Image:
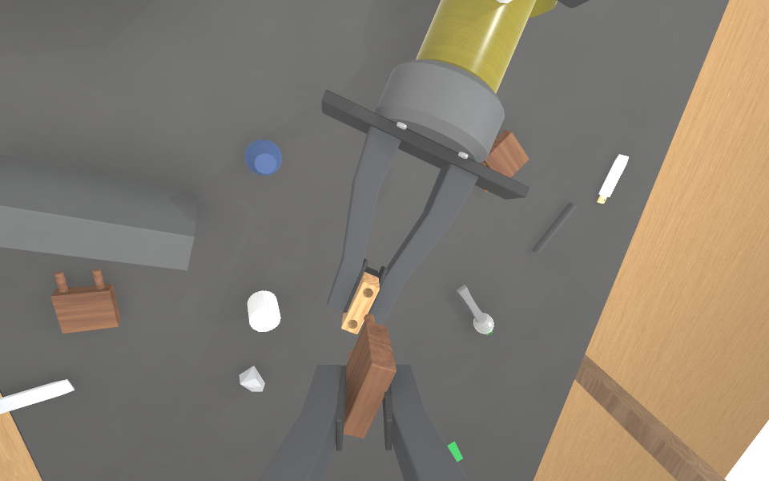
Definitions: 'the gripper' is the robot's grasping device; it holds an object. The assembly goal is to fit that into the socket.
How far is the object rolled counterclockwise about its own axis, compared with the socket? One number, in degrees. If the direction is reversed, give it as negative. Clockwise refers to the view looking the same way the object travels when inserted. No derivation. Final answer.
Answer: 3

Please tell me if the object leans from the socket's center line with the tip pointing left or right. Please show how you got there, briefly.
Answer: Tip at (360, 335)
30 mm back along its center line: (365, 382)
If it were straight, that would be at (359, 378)
The difference has a component of 6.0 px right
At about 2.8 px/mm, that's 6.0 / 2.8 = 2.1 mm
Its back end leans asin(2.1 / 30) = 4° that way, so its tip points left
Final answer: left

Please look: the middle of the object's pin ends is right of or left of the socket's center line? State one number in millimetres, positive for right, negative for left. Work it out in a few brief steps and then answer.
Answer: Tip at (360, 335), socket at (360, 308)
Gap along the axis ≈ 29.1 mm
Pushed straight in, it lands at (361, 305)
Its miss has a component of 1.4 px right
Scale that way ≈ 2.02 px/mm
Offset = 1.4 / 2.02 = 0.7 mm
Final answer: 0.7

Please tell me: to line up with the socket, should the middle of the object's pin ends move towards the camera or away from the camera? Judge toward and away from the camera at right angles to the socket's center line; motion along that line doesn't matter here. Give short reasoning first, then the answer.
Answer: Tip at (360, 335), socket at (360, 308)
Gap along the axis ≈ 29.1 mm
Pushed straight in, it lands at (361, 305)
Its miss has a component of 3.1 px towards the camera
Scale that way ≈ 1.83 px/mm
Offset = 3.1 / 1.83 = 1.7 mm
Final answer: away

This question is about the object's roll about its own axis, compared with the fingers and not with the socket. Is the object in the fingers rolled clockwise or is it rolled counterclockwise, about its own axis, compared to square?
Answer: clockwise

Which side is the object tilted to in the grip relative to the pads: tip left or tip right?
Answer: left

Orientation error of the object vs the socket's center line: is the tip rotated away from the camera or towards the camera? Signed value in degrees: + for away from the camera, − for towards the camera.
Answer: -3

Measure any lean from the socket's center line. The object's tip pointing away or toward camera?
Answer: toward

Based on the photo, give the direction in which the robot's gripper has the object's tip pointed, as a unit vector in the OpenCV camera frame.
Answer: [-0.10, -0.35, 0.93]

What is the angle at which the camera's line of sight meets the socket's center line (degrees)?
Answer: 26 degrees
